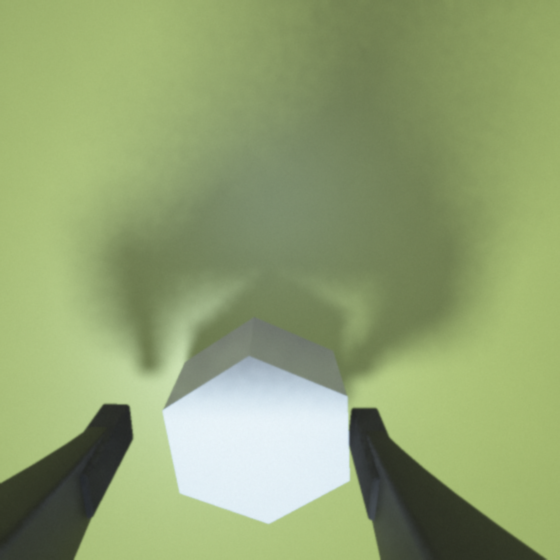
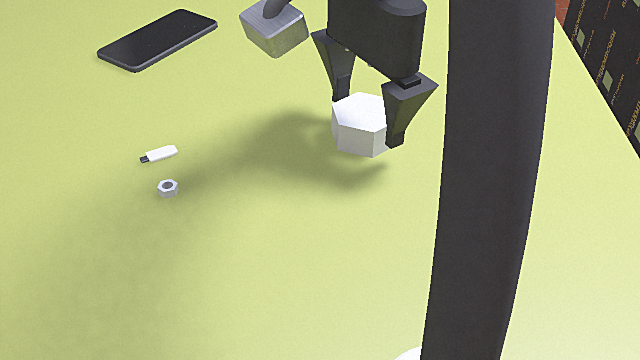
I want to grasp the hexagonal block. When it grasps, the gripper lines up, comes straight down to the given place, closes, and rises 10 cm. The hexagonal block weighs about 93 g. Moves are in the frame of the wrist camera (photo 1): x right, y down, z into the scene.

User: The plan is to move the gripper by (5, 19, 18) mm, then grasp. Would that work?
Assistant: Yes.
